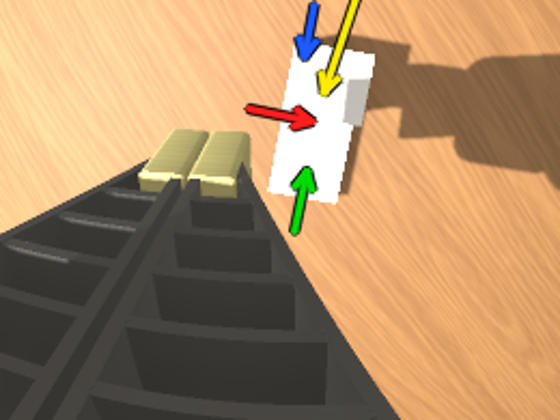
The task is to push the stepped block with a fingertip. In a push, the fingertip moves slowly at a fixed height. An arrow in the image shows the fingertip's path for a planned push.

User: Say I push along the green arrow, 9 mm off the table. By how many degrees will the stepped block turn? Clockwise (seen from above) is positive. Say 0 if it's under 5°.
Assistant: 0
